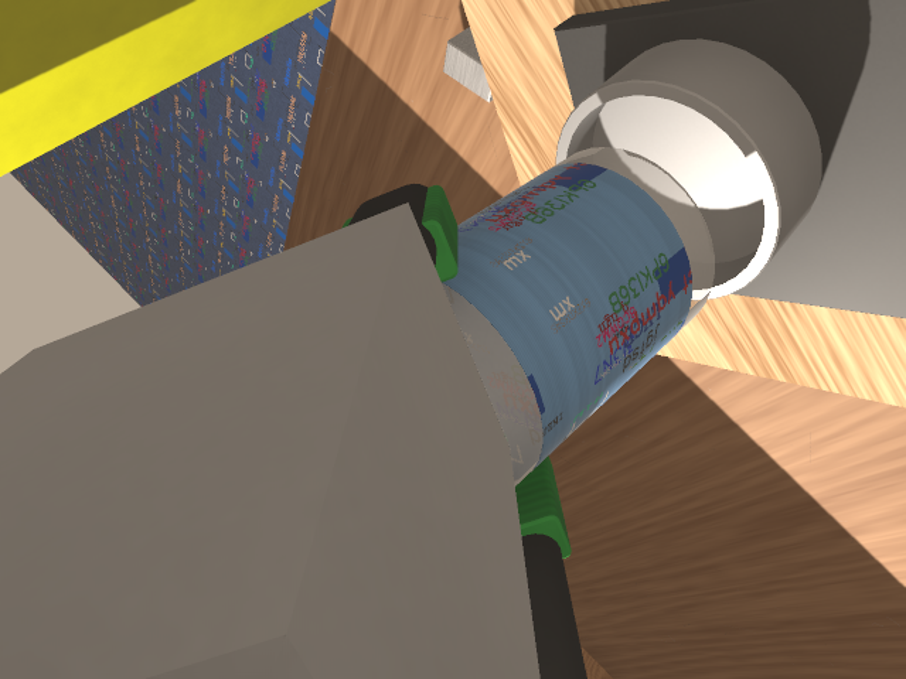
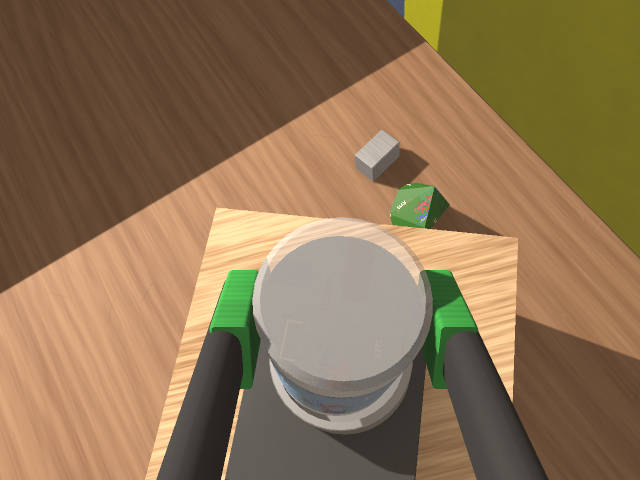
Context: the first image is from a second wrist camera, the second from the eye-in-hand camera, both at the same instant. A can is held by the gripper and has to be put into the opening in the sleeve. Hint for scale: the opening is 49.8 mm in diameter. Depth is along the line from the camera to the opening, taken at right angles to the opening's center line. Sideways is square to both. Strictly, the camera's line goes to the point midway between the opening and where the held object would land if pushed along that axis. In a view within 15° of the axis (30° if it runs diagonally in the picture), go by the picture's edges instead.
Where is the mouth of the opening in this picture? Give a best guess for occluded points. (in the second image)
(339, 355)

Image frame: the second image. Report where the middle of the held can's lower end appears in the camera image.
(335, 353)

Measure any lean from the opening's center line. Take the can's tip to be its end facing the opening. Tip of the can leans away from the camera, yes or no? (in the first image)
Yes

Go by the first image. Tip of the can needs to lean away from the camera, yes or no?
No

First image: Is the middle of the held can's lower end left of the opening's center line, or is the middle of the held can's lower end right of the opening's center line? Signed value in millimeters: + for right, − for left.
+1.5

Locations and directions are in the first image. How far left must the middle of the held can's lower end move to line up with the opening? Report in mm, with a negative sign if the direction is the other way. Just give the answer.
+1.5

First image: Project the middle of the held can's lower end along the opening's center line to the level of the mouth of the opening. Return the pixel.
(667, 198)

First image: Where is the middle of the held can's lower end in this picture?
(625, 241)

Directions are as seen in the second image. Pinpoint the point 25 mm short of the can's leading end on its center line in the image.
(337, 338)

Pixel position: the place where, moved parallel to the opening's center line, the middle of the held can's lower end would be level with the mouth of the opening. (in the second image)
(339, 362)

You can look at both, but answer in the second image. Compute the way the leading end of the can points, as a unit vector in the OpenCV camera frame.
[0.00, 0.38, 0.93]

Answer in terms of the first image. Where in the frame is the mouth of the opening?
(656, 200)

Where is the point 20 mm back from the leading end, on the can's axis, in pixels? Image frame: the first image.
(569, 284)

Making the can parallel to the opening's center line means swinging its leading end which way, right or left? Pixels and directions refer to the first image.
left

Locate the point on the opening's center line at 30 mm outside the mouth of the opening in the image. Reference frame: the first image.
(583, 273)

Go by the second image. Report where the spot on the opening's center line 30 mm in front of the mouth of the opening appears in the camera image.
(332, 337)

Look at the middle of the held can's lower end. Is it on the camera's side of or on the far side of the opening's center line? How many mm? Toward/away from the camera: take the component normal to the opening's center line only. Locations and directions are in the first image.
camera's side, 2.4 mm

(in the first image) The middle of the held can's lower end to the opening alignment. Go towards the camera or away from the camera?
away
